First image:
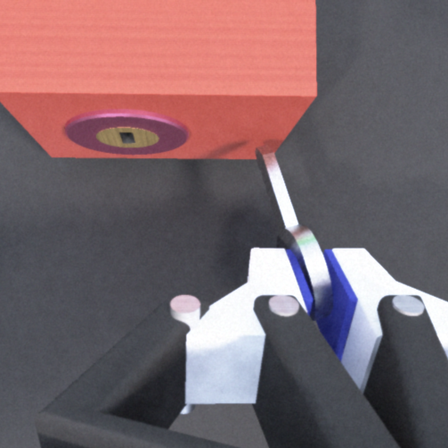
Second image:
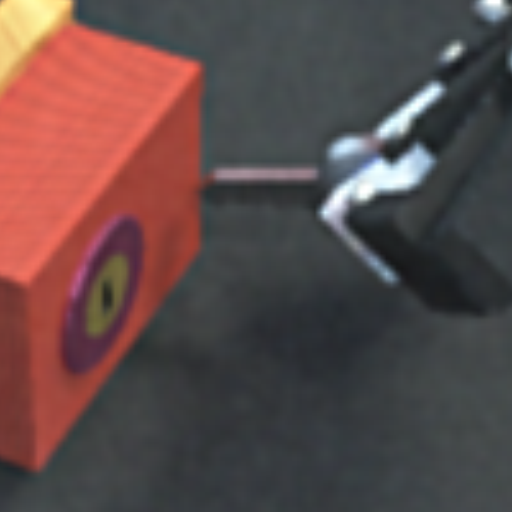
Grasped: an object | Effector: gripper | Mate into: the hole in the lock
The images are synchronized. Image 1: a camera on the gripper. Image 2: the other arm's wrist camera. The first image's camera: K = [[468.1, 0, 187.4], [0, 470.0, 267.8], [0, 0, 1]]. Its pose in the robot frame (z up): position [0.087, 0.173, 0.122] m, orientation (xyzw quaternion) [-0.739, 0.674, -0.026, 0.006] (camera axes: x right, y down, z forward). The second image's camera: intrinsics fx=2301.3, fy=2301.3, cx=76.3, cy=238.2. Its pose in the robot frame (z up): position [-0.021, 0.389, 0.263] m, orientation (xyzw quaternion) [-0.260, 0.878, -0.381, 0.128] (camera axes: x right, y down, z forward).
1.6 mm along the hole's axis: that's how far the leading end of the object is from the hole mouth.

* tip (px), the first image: (261, 147)
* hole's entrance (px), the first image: (127, 138)
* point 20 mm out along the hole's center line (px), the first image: (127, 234)
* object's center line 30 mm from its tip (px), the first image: (306, 284)
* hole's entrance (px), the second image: (107, 295)
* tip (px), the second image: (200, 190)
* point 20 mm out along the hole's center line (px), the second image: (228, 338)
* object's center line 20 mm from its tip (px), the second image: (326, 192)
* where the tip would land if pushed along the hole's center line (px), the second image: (190, 187)
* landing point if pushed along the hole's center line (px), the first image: (261, 140)
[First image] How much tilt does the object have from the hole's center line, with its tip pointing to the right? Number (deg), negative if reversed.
-16
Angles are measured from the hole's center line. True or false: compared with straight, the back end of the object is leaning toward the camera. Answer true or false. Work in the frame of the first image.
true
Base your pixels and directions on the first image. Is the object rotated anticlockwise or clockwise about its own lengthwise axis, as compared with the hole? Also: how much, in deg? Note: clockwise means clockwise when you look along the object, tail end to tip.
0°
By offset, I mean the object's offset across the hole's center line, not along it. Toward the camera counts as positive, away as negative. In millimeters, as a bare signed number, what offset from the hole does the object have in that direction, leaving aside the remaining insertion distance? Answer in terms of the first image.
-1.9
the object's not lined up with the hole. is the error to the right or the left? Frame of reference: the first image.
to the right
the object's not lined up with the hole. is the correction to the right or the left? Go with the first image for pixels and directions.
to the left
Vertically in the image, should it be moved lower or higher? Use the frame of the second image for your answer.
Lower
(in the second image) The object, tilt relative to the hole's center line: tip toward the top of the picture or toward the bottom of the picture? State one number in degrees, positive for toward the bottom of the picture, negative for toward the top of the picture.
17
